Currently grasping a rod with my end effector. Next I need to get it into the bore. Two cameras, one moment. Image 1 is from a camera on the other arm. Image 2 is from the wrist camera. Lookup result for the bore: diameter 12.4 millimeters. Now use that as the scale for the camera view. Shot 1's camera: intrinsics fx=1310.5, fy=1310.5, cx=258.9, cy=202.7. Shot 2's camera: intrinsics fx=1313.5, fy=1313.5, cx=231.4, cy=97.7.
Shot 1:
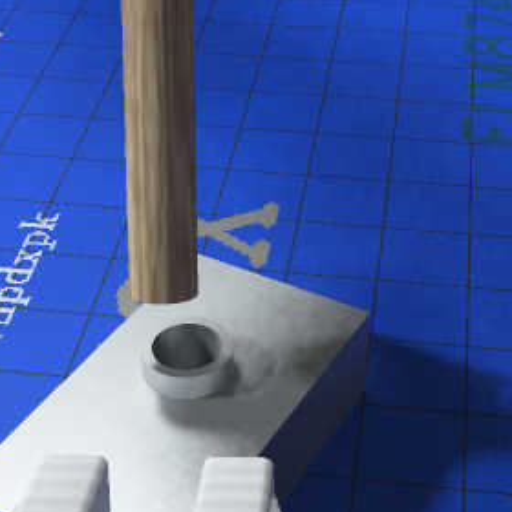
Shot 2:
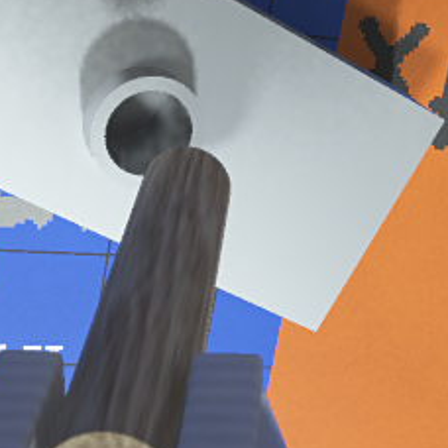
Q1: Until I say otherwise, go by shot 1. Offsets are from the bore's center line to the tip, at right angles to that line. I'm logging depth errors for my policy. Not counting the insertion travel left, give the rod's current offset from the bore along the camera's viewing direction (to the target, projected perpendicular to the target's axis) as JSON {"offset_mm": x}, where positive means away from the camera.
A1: {"offset_mm": -1}

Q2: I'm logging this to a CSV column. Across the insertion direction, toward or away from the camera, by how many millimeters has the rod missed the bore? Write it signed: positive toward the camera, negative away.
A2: 1

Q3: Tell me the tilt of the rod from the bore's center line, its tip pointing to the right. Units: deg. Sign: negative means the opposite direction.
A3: -2

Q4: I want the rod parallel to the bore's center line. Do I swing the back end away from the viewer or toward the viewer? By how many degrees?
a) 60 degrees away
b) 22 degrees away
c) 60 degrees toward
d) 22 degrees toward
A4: d
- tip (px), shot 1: (163, 294)
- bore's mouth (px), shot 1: (187, 346)
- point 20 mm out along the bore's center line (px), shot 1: (182, 253)
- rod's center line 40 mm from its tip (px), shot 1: (158, 55)
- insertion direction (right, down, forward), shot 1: [0.01, 0.82, 0.57]
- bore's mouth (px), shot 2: (148, 133)
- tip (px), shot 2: (186, 188)
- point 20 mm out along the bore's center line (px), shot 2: (190, 185)
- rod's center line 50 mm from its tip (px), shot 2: (137, 379)
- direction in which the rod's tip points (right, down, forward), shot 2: [0.06, -0.29, 0.96]
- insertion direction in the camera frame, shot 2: [-0.31, -0.29, 0.90]
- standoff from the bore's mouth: 13 mm
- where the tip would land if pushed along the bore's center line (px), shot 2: (160, 155)
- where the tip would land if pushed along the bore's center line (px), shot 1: (167, 352)
